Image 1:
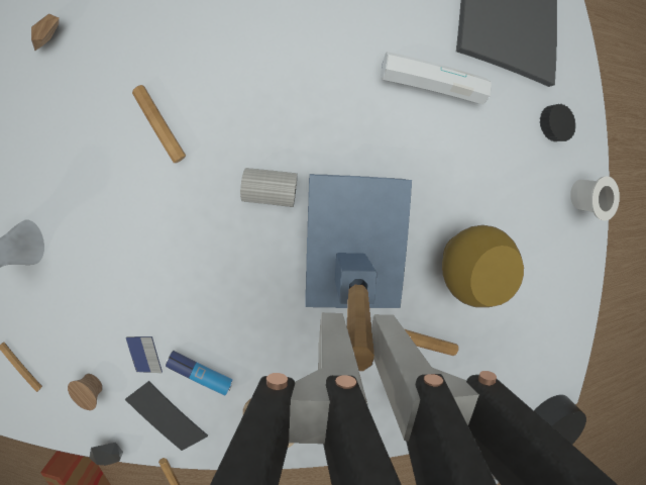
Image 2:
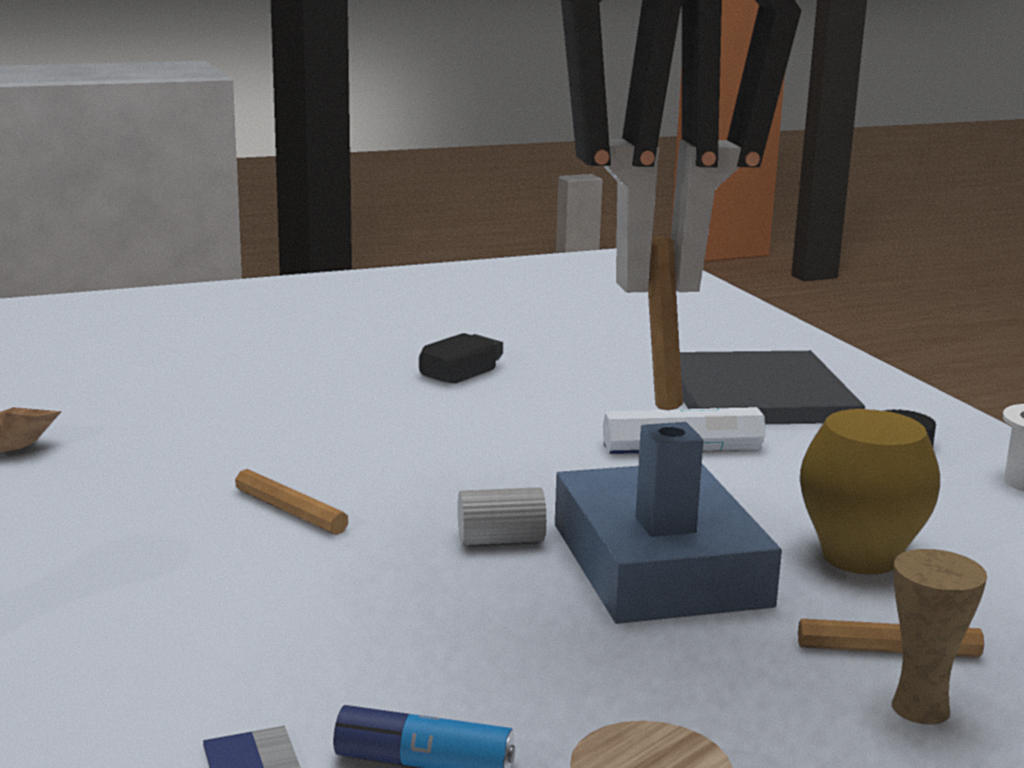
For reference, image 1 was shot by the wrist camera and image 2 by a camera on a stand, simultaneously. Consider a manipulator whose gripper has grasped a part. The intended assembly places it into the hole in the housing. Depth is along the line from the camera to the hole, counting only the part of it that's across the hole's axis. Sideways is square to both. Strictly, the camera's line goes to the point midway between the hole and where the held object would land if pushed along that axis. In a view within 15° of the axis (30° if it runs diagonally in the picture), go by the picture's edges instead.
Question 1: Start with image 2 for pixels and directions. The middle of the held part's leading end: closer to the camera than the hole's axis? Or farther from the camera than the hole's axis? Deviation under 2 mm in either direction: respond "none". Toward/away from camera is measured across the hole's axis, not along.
none
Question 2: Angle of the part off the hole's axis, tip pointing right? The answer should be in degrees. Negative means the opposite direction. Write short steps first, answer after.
Tip at [669, 405]
50 mm back along its center line: [660, 268]
If it were straight, that would be at [678, 266]
The difference has a component of 17.2 px left
At about 3.0 px/mm, that's 17.2 / 3.0 = 5.7 mm
Its tail end leans asin(5.7 / 50) = 7° that way, so its tip points right
=> 7
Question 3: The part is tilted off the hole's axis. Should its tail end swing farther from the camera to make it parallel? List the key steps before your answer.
If it were straight, the part would be seen about 70° from end-on
It's seen about 67° from end-on
Its tail end leans 70 - 67 = 3° closer to the camera, so its tip points farther from the camera
=> yes
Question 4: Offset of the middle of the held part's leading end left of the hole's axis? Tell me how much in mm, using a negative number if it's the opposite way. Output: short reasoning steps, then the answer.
Tip at [669, 405], hole at [671, 431]
Gap along the axis ≈ 9.5 mm
Pushed straight in, it lands at [667, 431]
Its miss has a component of 4.6 px left
Scale that way ≈ 2.87 px/mm
Offset = 4.6 / 2.87 = 1.6 mm
=> 1.6
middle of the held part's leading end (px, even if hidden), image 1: [358, 293]
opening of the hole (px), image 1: [358, 287]
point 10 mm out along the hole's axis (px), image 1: [361, 295]
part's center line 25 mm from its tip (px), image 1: [358, 315]
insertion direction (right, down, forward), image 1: [-0.04, -0.21, 0.98]
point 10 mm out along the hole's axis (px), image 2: [673, 405]
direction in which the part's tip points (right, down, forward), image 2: [0.10, 0.93, 0.36]
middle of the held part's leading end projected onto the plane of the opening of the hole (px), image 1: [355, 286]
